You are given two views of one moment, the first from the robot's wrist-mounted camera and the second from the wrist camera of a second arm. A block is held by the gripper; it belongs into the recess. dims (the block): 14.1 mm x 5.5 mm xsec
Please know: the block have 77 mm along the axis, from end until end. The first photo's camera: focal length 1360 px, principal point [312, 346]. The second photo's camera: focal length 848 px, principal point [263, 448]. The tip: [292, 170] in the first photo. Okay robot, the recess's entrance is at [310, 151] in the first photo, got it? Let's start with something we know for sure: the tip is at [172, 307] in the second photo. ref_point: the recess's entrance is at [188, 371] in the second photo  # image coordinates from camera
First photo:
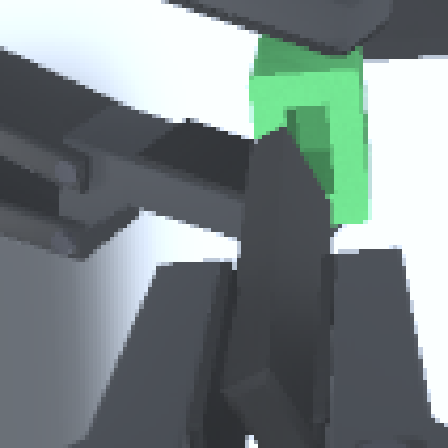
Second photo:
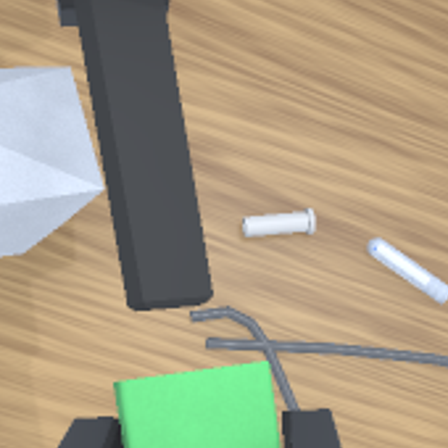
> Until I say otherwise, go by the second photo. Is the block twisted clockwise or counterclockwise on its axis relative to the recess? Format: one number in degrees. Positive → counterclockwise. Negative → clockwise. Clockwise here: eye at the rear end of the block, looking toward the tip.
24
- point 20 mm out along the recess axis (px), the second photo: [171, 256]
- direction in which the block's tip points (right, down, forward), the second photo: [0.16, 0.98, 0.07]

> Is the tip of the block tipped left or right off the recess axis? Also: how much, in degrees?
right, 1 deg

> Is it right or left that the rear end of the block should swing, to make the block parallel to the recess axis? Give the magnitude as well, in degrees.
right, 1 deg

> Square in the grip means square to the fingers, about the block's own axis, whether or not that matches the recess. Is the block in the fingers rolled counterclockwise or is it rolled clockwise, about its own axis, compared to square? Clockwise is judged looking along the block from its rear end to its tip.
counterclockwise
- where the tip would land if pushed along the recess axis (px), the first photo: [295, 143]

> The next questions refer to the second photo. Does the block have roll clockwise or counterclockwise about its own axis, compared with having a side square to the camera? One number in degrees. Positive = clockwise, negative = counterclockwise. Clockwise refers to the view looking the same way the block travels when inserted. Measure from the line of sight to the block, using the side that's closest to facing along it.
-32

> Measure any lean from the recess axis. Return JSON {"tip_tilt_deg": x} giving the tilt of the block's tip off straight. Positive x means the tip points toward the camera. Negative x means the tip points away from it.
{"tip_tilt_deg": 2}

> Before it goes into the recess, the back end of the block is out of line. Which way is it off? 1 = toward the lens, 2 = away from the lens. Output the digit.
2

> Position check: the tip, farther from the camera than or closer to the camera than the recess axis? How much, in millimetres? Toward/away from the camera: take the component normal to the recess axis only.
closer, 2 mm

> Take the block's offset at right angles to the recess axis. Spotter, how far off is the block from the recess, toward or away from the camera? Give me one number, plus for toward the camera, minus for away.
+2 mm
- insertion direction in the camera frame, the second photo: [0.14, 0.99, 0.10]
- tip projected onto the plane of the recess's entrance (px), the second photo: [181, 372]
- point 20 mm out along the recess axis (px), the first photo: [305, 201]
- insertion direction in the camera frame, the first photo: [0.03, -0.48, 0.87]
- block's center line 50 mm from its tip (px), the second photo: [120, 9]
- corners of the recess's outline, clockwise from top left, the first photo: [284, 107], [327, 104], [335, 194], [294, 197]
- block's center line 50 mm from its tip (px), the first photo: [285, 318]

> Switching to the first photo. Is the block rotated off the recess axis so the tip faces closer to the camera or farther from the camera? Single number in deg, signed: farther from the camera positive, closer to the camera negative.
2

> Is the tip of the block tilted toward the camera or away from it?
away

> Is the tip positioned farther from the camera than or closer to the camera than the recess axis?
closer

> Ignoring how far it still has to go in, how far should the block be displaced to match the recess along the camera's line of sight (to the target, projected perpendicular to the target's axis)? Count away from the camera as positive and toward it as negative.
+1 mm
